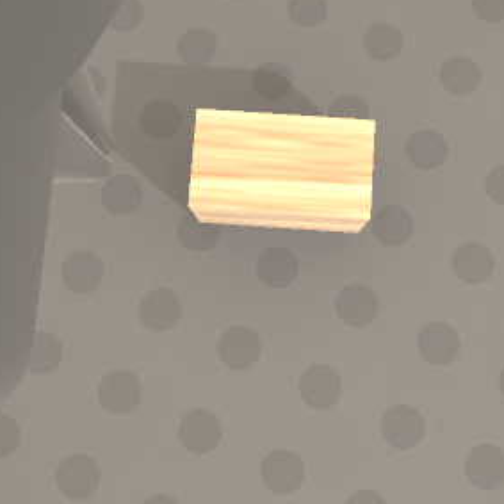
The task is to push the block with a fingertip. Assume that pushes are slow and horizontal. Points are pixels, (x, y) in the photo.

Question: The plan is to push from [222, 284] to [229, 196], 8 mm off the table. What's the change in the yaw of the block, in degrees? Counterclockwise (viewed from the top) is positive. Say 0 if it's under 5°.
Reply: -31
